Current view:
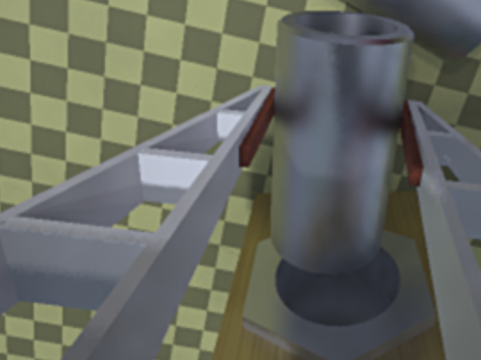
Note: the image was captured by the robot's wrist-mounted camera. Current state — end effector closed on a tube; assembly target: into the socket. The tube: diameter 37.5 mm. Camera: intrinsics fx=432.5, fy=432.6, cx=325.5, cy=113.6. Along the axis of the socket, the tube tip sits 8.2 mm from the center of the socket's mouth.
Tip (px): (325, 233)
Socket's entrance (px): (337, 274)
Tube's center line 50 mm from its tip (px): (338, 97)
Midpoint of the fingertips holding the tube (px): (338, 101)
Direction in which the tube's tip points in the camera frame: [-0.08, 0.91, 0.40]
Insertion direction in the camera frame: [0.02, 0.92, 0.39]
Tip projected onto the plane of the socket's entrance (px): (326, 252)

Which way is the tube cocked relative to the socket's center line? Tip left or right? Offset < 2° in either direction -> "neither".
Left

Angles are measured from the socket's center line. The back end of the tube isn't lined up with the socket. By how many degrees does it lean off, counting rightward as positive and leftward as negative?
+5.5°

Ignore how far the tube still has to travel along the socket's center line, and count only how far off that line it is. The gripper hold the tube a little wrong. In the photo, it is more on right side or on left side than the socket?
Left side

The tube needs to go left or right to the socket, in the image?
Right

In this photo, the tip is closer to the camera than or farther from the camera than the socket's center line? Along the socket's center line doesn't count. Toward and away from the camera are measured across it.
Farther

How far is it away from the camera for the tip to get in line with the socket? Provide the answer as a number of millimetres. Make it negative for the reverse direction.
-10.2
